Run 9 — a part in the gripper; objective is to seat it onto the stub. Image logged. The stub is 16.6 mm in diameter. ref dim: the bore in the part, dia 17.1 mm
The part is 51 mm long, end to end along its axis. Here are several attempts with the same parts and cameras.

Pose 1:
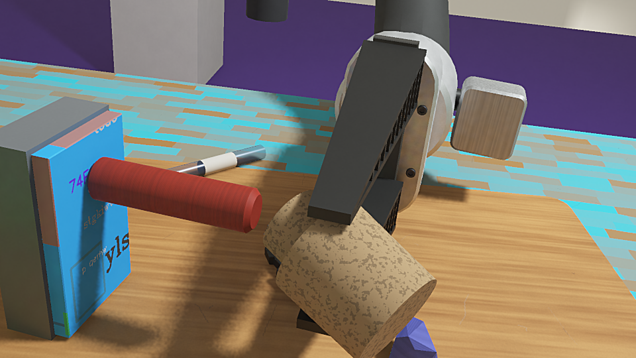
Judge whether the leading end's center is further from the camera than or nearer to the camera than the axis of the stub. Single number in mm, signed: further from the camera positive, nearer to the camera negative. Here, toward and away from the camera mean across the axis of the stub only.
-3.0

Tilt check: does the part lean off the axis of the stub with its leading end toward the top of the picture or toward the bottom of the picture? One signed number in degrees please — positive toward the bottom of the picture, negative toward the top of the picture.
-29.0

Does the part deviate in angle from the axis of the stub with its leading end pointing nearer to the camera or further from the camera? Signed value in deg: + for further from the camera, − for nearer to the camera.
13.7

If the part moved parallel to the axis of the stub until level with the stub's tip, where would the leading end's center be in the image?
(254, 210)

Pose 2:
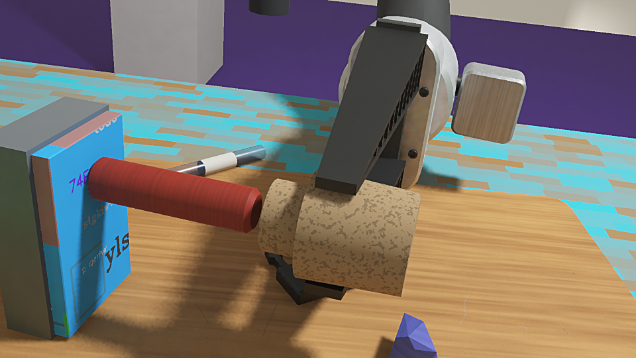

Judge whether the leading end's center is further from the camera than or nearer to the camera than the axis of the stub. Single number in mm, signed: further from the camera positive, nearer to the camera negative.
0.0

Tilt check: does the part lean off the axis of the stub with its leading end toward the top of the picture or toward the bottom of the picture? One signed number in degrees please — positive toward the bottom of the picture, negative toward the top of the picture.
0.0

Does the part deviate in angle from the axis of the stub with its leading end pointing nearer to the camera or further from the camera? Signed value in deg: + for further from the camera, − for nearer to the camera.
0.0

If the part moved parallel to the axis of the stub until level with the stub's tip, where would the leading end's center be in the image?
(256, 211)

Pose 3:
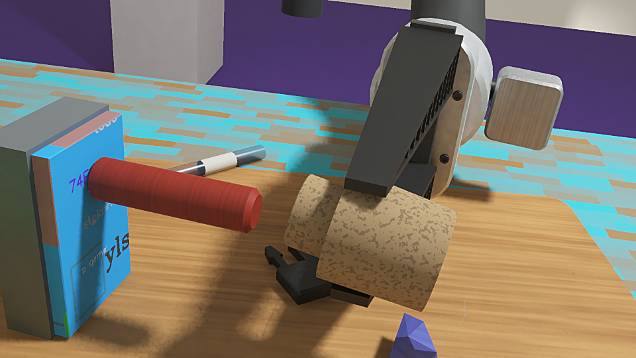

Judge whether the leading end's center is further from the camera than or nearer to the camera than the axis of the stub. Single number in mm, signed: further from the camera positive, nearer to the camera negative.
-3.4

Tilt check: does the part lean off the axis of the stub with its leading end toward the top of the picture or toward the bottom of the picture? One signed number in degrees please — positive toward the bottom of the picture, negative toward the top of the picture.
-8.1

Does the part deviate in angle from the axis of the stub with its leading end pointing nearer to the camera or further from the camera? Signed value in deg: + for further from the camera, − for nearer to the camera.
-2.4

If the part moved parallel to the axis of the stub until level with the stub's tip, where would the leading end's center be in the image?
(256, 200)

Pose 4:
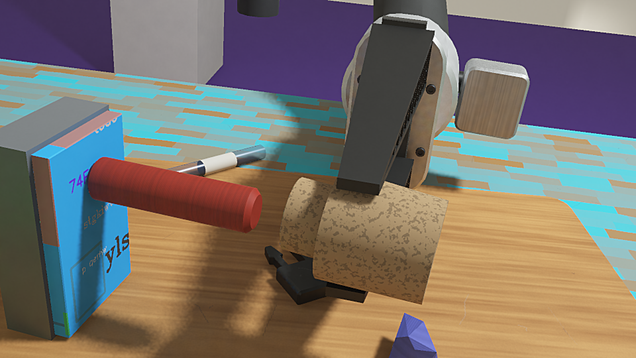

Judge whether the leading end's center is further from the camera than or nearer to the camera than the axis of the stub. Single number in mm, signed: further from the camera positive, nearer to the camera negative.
-1.3

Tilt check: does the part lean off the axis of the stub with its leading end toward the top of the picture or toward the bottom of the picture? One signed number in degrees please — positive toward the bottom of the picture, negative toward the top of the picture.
-3.2

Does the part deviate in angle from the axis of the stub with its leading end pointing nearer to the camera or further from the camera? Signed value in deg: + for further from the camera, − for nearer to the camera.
2.1

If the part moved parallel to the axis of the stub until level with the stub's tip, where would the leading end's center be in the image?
(256, 205)

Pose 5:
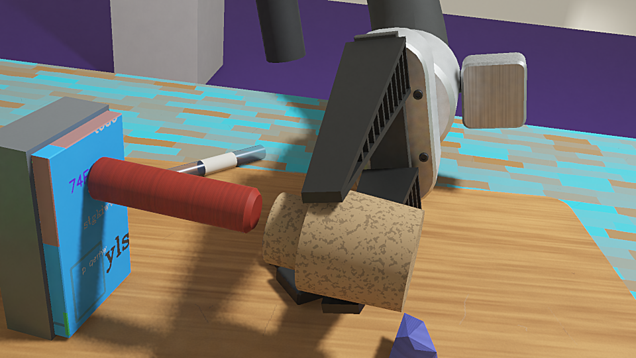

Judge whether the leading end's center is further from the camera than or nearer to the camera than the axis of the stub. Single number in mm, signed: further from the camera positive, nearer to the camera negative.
5.0

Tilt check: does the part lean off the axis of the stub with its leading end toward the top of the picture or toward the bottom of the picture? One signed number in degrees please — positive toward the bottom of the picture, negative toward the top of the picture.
-1.3

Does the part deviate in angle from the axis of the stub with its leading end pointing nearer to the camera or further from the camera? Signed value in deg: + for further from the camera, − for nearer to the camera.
2.1

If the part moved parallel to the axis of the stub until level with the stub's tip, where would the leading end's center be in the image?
(257, 223)

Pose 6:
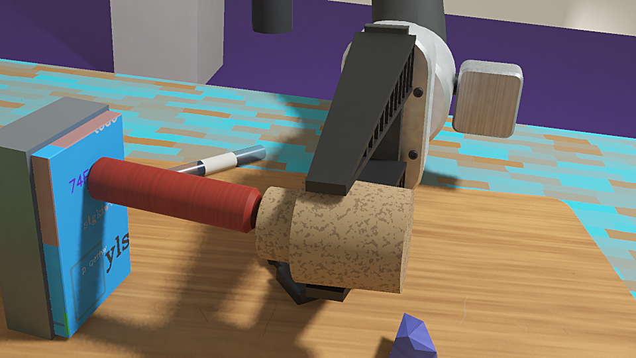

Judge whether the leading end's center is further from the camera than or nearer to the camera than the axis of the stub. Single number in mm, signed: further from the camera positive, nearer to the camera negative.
3.6

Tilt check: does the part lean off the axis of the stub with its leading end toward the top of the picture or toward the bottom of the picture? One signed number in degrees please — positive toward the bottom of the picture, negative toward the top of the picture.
4.4

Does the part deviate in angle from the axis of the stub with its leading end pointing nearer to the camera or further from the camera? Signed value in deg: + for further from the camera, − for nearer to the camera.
2.8

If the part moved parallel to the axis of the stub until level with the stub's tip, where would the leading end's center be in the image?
(257, 220)

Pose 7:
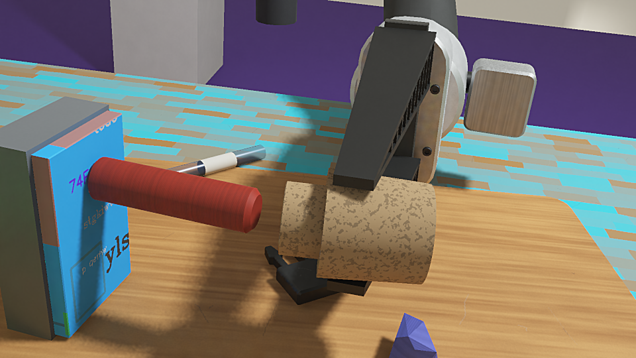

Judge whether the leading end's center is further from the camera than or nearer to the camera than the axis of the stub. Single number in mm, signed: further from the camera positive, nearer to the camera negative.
0.1

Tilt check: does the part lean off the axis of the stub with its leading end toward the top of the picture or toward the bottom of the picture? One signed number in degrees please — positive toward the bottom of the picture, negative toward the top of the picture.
5.7

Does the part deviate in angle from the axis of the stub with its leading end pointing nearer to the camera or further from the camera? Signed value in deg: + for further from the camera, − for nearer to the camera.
-10.5

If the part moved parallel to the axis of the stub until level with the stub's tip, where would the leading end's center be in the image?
(256, 212)

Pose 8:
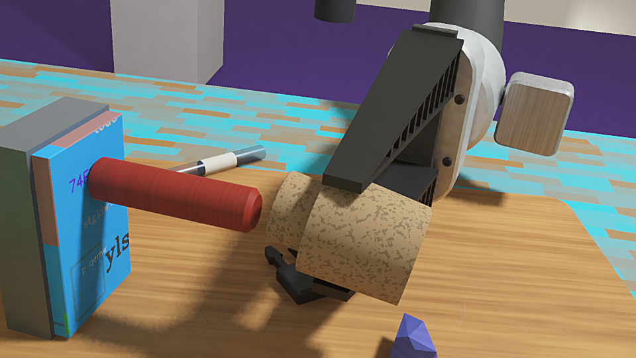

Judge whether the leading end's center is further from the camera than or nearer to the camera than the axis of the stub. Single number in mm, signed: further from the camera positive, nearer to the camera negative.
1.8

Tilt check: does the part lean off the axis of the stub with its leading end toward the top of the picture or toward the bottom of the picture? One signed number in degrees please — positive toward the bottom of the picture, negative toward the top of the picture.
-9.0

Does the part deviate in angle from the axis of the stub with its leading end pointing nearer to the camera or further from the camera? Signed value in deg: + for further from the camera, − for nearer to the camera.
-1.7

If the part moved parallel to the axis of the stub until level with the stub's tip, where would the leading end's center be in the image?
(260, 200)
